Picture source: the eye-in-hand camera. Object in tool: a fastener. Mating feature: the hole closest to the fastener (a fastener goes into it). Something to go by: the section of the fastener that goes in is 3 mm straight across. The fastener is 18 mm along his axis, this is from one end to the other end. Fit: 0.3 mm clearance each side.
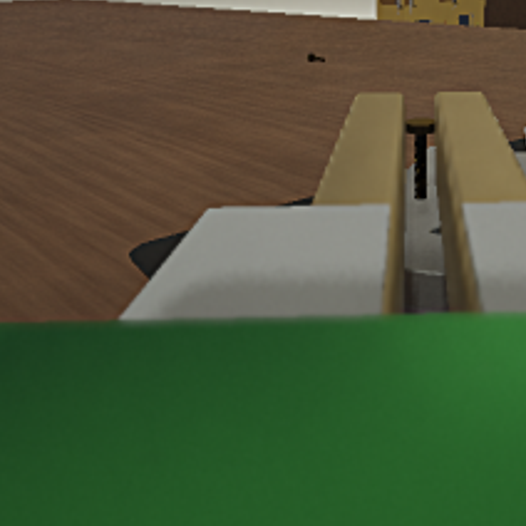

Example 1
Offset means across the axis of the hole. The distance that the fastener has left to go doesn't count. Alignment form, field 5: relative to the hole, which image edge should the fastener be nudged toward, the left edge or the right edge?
Right edge
